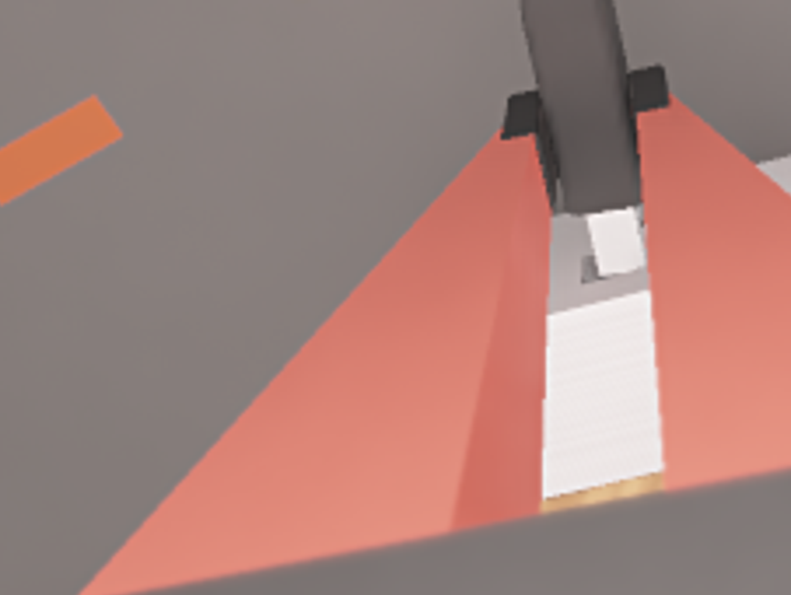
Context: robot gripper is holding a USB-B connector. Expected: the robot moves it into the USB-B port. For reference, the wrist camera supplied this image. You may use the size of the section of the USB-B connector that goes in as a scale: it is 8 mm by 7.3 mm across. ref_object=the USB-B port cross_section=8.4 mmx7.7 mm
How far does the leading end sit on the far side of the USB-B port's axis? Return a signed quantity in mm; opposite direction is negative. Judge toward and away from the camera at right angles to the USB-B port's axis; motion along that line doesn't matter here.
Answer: -4.5

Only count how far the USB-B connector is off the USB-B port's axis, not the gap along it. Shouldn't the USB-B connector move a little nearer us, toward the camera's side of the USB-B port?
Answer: No

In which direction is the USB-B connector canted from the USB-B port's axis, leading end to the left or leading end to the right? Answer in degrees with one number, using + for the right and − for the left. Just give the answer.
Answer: -4

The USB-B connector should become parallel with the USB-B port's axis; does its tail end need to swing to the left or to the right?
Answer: Left

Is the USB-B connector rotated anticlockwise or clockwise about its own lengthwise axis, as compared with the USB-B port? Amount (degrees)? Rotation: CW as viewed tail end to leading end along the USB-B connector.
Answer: Hard to tell from this view: somewhere between 32° clockwise and 1° anticlockwise. A closer look or another angle would help.
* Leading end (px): x=624, y=261
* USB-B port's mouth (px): x=608, y=264
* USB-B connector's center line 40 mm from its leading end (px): x=572, y=28
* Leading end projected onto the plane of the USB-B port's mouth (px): x=627, y=271
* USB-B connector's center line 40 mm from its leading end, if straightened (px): x=553, y=32
